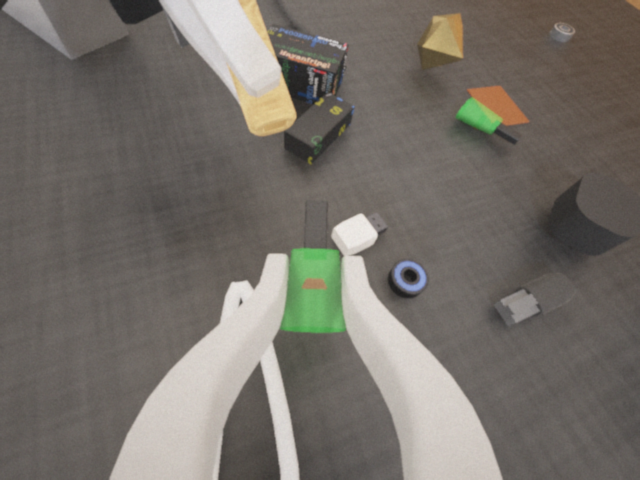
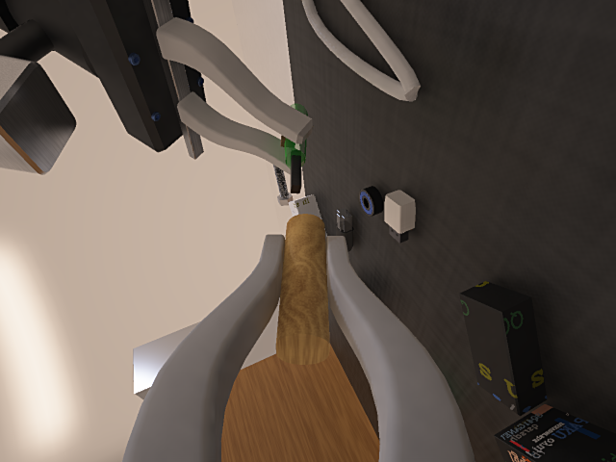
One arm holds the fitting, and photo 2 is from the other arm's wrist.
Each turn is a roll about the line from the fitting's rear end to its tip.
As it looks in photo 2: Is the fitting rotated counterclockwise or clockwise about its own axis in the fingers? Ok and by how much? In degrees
0 degrees
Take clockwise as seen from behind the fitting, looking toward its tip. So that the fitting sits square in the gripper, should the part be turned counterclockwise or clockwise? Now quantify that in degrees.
0 degrees
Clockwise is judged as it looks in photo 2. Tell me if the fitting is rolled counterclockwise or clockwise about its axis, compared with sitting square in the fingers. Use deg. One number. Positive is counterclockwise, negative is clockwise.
0
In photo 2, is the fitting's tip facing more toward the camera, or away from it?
Toward
